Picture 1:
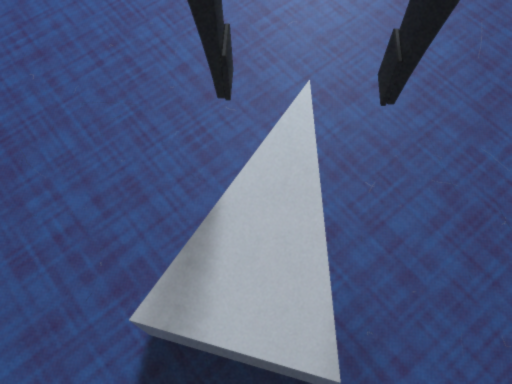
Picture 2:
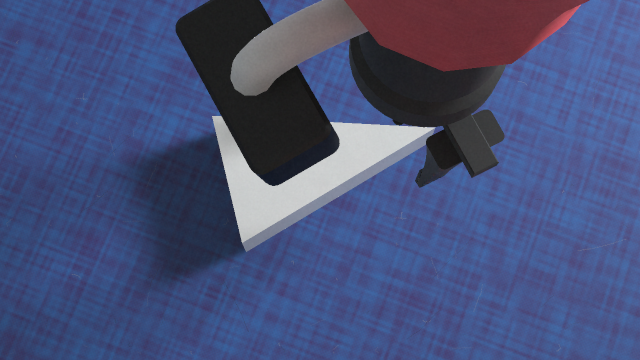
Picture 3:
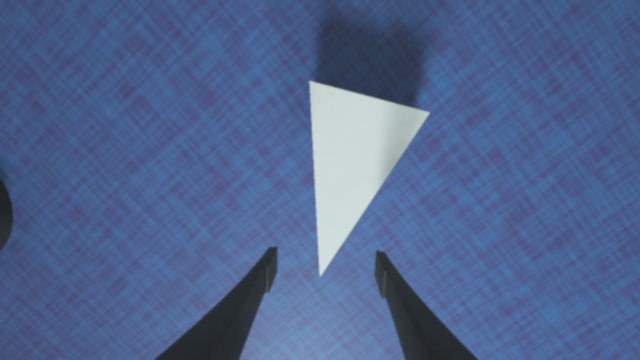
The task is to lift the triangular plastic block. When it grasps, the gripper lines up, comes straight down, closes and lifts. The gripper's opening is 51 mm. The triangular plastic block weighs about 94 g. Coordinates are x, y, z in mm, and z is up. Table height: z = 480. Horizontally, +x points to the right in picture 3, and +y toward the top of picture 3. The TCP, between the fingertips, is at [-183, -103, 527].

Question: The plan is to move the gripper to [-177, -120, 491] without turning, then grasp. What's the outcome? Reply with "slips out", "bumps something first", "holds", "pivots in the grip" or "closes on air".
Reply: holds

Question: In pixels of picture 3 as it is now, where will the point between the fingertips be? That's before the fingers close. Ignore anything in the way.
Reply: [336, 261]

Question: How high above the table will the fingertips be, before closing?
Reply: 11 mm
